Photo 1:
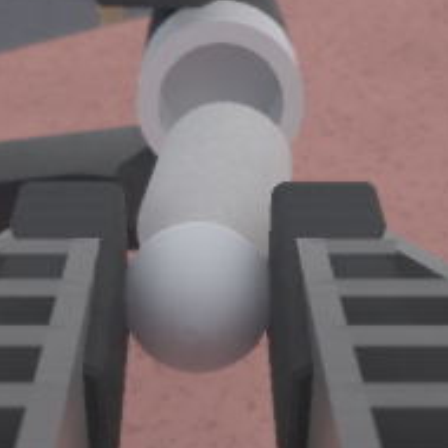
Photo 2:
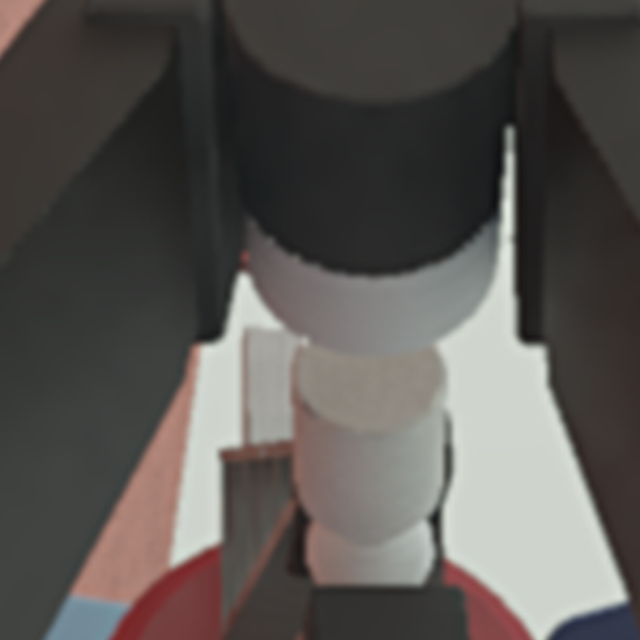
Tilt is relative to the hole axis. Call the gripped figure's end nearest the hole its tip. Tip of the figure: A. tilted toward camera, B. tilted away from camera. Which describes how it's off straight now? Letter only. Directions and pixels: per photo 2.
B
